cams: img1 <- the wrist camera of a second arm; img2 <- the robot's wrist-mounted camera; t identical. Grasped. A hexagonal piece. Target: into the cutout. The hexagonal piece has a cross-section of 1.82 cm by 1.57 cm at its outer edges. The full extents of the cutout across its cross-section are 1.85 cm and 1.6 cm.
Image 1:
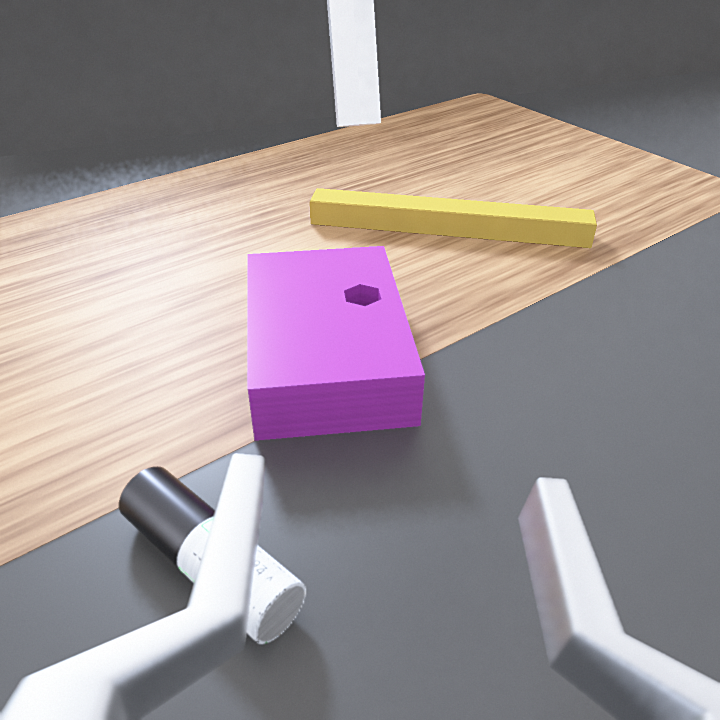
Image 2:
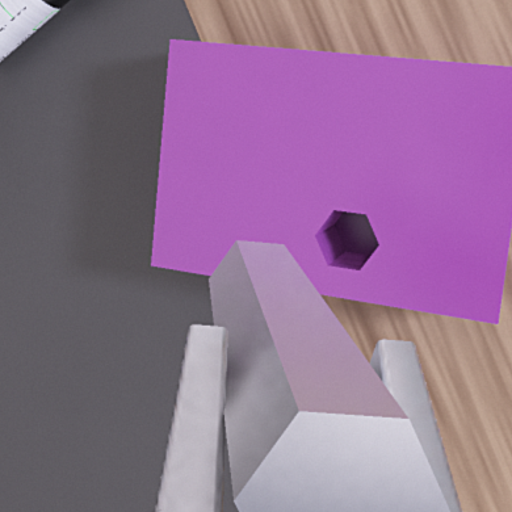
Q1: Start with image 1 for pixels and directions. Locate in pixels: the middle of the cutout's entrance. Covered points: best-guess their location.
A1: (362, 294)
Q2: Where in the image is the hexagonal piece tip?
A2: (358, 125)
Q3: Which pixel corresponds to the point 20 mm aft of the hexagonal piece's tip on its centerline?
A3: (354, 68)
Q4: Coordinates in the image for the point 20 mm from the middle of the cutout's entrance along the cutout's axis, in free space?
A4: (362, 256)
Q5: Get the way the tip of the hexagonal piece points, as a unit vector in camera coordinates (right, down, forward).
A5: [0.07, 0.95, 0.29]
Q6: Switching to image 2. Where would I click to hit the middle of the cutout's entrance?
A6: (346, 240)
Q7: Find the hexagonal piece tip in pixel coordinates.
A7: (256, 282)
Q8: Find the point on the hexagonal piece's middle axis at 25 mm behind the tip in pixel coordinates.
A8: (268, 314)
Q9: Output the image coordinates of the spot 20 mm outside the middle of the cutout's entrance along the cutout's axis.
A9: (331, 251)
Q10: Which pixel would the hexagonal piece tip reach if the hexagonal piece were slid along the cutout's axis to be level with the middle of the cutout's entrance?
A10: (339, 230)
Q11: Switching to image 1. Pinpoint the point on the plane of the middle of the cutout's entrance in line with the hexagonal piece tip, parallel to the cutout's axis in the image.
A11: (357, 298)
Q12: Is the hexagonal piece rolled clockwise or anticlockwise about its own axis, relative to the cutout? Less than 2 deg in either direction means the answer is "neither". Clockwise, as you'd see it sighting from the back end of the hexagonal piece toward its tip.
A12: neither
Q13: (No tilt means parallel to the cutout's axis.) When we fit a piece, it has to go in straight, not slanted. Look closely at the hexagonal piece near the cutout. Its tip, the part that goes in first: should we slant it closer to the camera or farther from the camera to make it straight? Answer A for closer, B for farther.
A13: B
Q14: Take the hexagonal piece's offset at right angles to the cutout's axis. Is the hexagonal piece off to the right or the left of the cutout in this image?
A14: The left
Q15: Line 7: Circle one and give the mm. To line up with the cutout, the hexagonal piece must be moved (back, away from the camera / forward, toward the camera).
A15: Back, away from the camera, 2.8 mm
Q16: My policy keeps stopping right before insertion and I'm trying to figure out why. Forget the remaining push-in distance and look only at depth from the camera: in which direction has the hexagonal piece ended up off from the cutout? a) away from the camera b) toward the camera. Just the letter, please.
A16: b
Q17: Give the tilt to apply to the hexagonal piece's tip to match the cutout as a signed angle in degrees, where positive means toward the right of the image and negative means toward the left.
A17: -5°
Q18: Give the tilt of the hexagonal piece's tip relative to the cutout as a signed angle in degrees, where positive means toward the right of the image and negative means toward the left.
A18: +5°
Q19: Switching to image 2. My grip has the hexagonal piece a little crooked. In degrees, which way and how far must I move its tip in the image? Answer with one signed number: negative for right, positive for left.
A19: -22°
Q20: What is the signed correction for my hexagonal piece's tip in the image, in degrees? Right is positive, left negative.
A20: 22°
